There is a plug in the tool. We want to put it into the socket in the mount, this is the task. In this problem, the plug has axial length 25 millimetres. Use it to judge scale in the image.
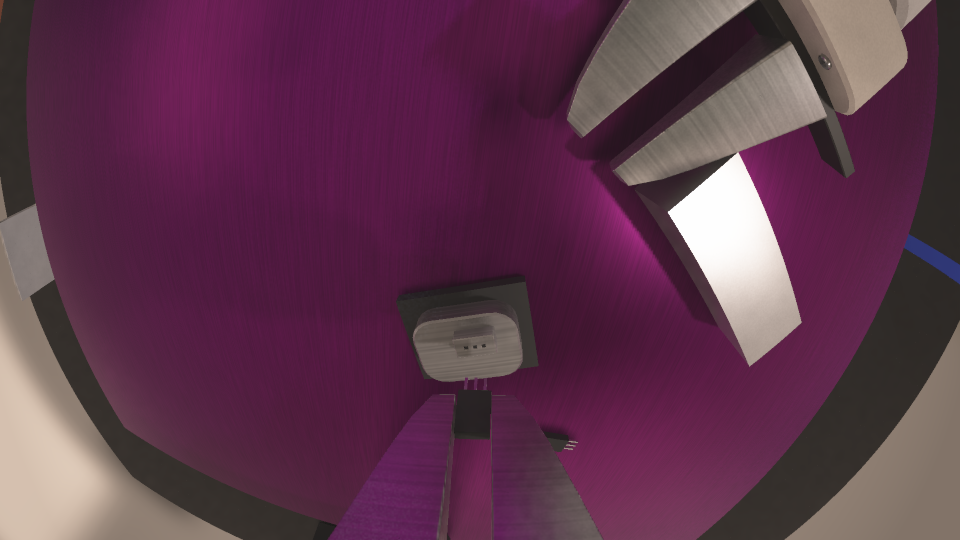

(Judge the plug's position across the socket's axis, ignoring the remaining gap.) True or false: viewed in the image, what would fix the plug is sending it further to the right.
False
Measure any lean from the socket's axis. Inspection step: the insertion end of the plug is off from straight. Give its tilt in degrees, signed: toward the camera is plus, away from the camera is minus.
7°
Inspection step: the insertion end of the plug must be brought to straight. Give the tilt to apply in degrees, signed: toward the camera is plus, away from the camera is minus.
-7°
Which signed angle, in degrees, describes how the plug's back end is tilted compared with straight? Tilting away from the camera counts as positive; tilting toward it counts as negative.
+7°
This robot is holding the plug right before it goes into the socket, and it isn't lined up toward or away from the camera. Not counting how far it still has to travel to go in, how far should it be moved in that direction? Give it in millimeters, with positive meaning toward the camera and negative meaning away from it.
+4.6 mm
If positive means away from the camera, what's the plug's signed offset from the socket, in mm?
+4.6 mm
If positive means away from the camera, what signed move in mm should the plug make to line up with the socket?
-4.6 mm
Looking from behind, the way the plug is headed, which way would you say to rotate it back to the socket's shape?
Counterclockwise.
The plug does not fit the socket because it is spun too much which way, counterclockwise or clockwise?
clockwise
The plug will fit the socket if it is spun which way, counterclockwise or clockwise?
counterclockwise
